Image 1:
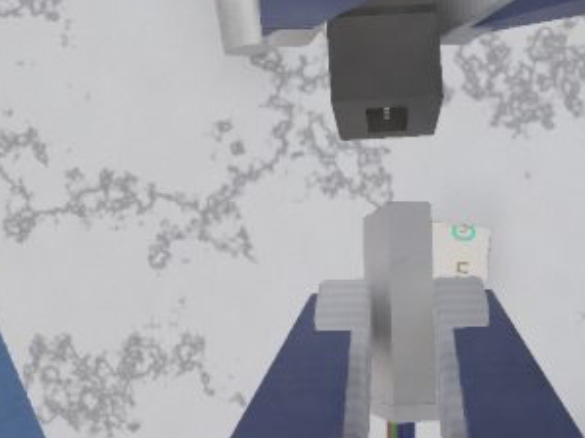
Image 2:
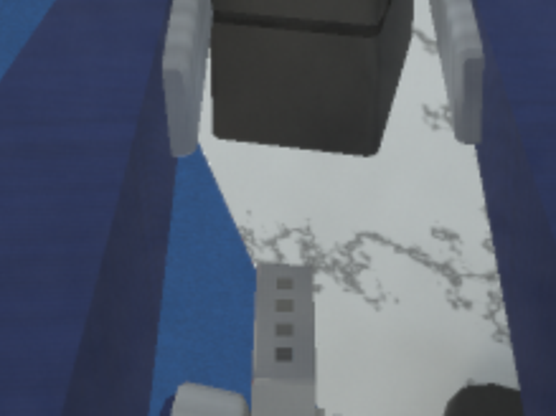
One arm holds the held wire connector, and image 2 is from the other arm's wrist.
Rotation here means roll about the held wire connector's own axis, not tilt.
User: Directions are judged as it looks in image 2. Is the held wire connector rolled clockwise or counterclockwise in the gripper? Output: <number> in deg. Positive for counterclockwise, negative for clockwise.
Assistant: 14.8

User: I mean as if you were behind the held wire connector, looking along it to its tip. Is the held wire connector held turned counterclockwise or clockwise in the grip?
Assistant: clockwise

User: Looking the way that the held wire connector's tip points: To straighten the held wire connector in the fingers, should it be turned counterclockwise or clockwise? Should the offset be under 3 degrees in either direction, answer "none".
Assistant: counterclockwise
